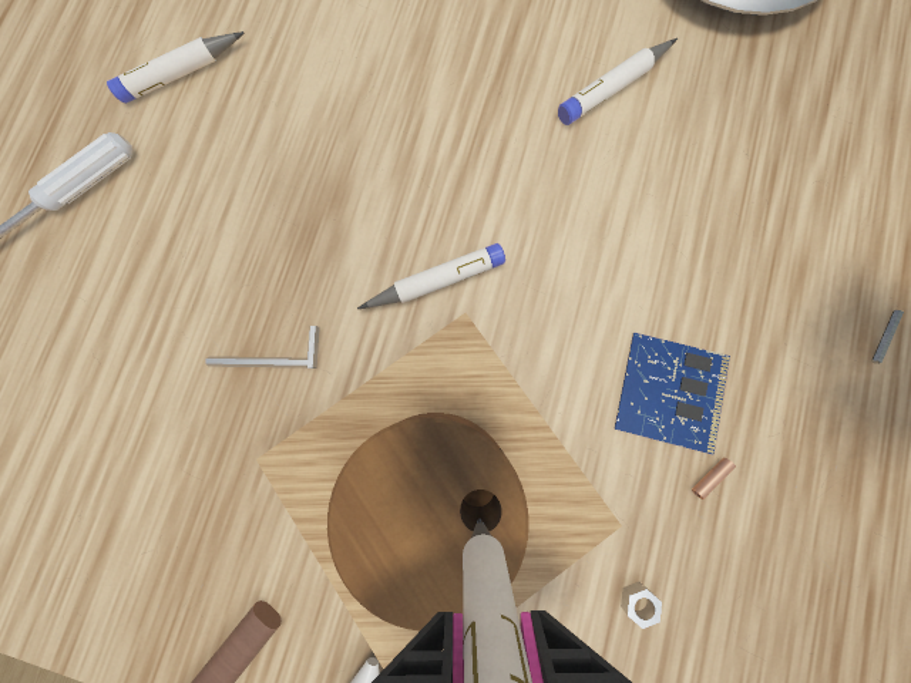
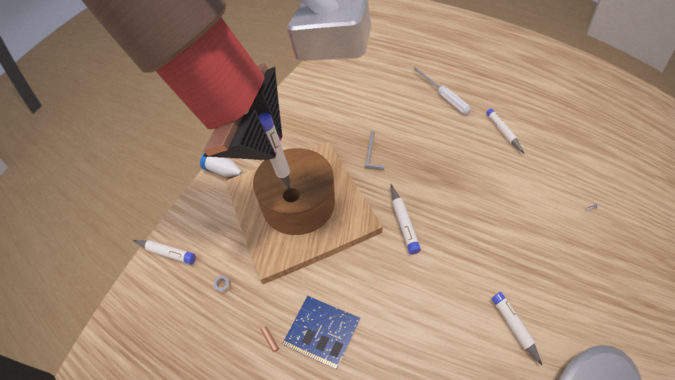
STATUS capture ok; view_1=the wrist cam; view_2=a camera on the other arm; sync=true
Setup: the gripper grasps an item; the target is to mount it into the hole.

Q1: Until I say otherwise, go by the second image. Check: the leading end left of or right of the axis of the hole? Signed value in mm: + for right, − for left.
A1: 0
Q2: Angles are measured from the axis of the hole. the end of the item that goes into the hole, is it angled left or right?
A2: right
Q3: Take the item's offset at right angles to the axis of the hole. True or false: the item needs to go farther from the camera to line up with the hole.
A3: False
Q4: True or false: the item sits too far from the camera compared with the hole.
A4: True
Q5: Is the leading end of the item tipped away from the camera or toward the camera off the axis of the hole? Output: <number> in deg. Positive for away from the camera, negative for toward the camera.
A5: -2.2
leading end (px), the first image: (479,520)
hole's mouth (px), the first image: (480,511)
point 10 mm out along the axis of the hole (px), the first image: (482,519)
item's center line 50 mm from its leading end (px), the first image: (489,611)
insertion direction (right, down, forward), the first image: [0.02, 0.14, 0.99]
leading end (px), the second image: (289,189)
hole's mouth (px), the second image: (291,195)
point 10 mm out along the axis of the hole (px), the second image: (289,188)
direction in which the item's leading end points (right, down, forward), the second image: [0.12, 0.61, 0.79]
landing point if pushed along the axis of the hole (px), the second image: (290,194)
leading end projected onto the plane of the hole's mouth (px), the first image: (478,513)
